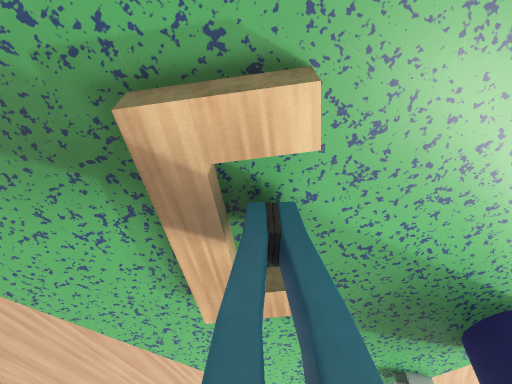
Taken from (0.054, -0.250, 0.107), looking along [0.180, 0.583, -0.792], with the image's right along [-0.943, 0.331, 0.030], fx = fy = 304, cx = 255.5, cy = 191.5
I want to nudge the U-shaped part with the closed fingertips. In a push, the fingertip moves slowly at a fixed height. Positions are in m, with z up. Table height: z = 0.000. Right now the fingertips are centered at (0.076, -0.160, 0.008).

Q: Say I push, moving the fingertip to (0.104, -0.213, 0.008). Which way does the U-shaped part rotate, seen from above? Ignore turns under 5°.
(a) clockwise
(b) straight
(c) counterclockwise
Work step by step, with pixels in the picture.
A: The push goes from (270, 220) to (150, 139).
In the picture, it goes mostly left.
The center of mass is at (228, 229).
The push's line passes above the center of mass.
Pushing left, above the center of mass, turns it counterclockwise.
Answer: c
